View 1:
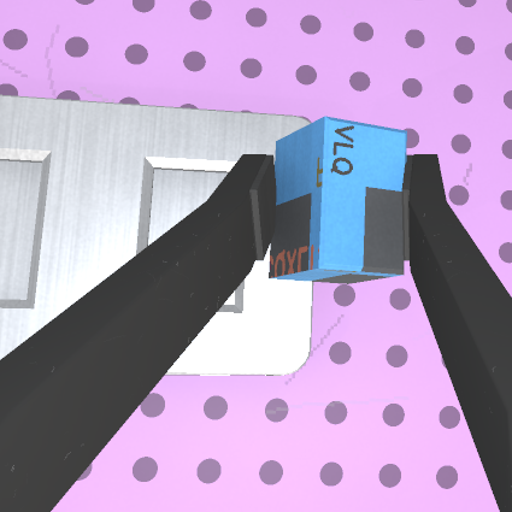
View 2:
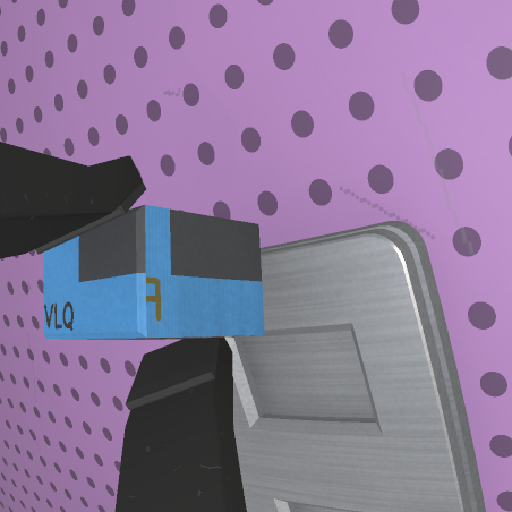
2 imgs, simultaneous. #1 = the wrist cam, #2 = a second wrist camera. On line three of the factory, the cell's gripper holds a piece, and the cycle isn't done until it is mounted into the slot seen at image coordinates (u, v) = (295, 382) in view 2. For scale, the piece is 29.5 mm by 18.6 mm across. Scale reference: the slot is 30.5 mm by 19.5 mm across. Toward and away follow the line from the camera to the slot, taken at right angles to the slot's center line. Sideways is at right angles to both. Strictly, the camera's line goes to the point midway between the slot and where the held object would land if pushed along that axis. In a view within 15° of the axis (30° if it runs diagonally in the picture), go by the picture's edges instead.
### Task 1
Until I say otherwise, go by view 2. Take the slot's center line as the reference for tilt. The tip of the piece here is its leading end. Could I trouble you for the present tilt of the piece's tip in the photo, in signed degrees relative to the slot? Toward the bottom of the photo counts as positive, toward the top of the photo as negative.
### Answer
+18.6°

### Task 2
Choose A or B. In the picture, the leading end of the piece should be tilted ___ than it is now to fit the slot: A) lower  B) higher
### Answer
B

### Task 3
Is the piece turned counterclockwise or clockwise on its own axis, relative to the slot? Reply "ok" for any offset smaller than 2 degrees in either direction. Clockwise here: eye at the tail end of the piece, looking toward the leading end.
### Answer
ok
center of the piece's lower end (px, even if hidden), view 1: [310, 213]
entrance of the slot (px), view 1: [193, 234]
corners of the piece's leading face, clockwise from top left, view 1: [278, 146], [347, 157], [342, 279], [271, 274]
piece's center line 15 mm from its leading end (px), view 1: [342, 203]
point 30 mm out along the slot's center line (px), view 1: [187, 208]
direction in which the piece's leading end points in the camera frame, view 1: [-0.56, 0.18, 0.81]
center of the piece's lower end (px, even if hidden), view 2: [205, 287]
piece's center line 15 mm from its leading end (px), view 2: [138, 283]
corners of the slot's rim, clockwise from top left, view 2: [228, 341], [345, 334], [371, 427], [253, 421]
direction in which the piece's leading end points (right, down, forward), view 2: [0.70, 0.20, 0.69]
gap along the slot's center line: 12 mm
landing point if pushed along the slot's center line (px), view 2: [247, 268]
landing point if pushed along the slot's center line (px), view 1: [306, 223]

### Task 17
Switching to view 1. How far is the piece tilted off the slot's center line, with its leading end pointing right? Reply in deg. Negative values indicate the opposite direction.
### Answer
-20.2

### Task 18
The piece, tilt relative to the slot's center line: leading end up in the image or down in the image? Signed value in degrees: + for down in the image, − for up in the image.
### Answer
-1.1

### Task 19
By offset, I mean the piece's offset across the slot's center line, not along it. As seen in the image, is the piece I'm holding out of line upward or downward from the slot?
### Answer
upward

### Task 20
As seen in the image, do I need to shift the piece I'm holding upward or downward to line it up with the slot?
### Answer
downward
